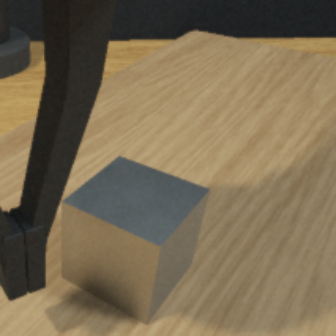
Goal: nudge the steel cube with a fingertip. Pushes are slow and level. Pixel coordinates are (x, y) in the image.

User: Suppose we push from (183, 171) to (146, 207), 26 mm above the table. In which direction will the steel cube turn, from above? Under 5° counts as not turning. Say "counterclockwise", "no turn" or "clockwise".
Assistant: no turn
